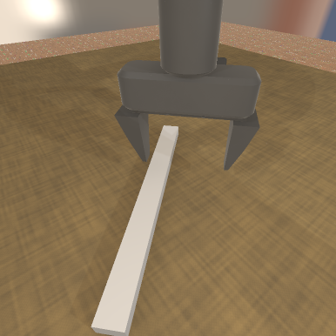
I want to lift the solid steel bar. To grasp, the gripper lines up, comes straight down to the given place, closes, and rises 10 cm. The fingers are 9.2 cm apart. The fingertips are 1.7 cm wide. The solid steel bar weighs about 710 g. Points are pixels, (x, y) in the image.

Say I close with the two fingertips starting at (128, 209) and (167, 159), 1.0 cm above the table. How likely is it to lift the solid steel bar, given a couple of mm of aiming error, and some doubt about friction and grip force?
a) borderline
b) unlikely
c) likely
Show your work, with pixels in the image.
Way in: a finger hits the solid steel bar at (163, 156).
Answer: b
